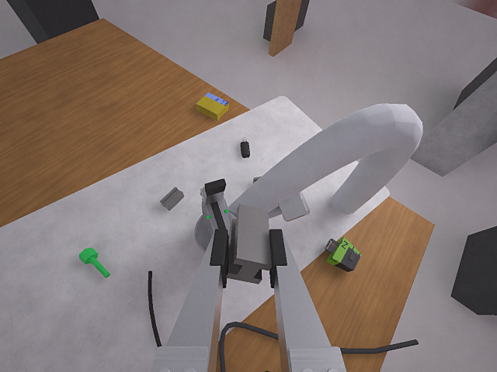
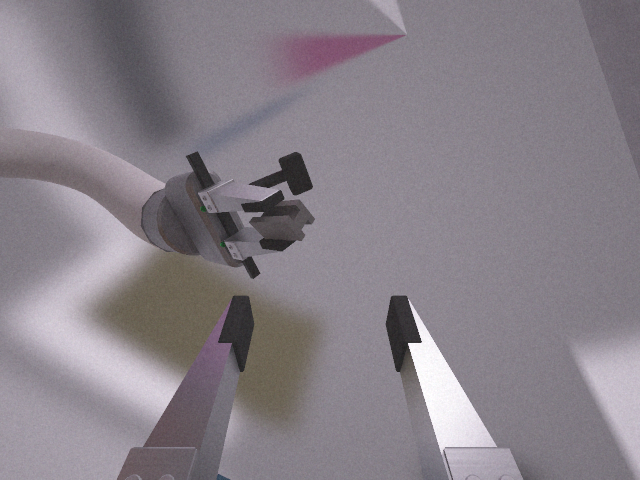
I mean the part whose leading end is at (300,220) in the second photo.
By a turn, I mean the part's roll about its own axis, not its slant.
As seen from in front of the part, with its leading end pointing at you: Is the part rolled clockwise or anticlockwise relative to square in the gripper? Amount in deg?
anticlockwise, 20 deg
